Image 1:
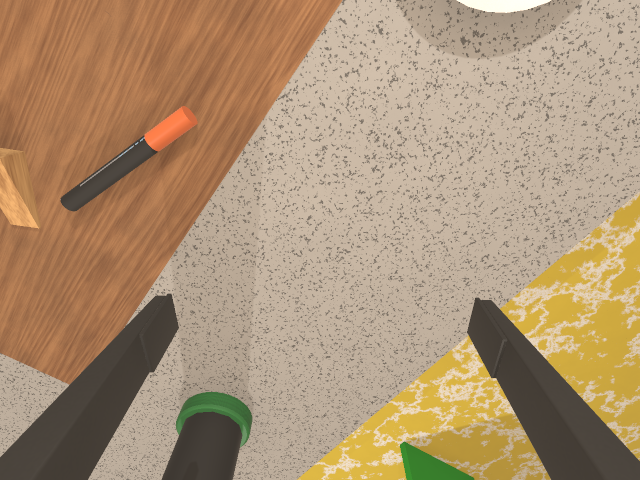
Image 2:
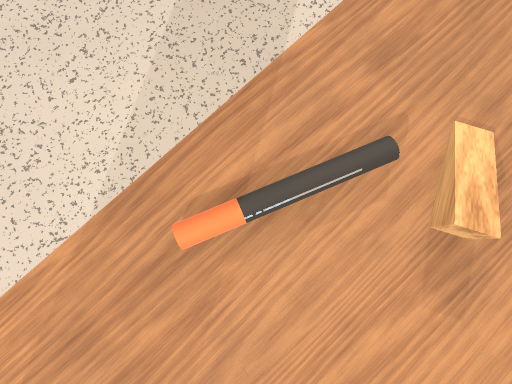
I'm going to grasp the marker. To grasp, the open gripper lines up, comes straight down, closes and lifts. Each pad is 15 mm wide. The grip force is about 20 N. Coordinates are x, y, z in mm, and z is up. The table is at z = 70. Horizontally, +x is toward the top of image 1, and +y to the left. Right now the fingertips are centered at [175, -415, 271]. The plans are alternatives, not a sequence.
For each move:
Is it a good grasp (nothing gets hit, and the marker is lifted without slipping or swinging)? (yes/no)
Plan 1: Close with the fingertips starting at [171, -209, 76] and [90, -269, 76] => yes
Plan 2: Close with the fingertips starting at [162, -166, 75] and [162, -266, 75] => yes
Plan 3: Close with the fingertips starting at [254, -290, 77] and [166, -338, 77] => yes
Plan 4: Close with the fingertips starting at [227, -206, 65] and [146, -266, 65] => no
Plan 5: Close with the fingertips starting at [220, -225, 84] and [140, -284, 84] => no
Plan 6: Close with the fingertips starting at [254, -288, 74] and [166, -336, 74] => yes
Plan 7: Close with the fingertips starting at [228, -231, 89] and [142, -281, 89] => no
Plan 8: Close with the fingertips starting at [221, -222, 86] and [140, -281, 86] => no
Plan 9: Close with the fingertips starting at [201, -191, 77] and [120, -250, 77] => yes
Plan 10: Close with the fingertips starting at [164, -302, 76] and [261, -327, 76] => no
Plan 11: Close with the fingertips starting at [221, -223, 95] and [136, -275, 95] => no
